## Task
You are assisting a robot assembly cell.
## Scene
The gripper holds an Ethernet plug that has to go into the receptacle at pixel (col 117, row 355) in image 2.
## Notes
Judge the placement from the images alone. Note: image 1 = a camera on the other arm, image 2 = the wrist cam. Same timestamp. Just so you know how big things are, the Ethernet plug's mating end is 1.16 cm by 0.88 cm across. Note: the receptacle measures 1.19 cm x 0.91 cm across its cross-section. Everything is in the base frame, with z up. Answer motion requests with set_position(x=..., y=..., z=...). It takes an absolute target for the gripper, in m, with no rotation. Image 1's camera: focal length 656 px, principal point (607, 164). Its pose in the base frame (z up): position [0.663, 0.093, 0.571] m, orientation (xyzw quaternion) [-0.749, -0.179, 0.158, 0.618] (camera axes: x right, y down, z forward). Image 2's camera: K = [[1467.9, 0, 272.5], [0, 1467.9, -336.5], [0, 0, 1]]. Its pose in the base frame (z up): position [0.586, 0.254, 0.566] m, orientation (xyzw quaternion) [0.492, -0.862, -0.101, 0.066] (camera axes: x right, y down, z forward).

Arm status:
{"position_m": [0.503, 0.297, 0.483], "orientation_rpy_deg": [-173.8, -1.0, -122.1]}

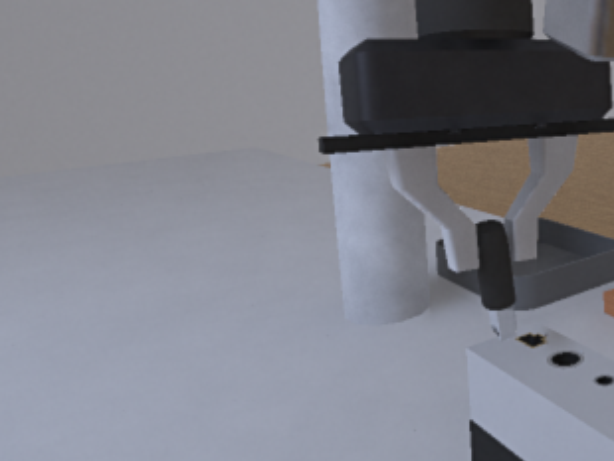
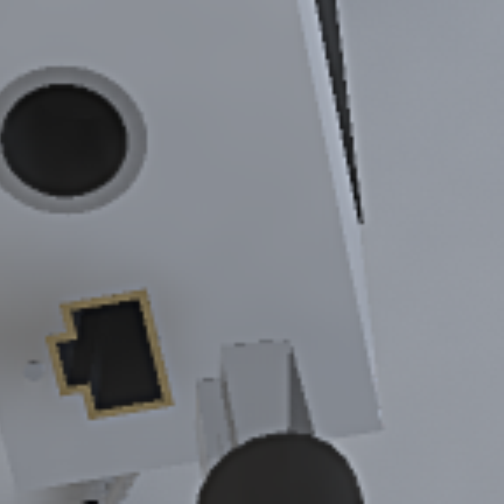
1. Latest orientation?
[-173.8, -1.0, -122.1]
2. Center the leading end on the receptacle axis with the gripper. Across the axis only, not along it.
set_position(x=0.508, y=0.309, z=0.483)
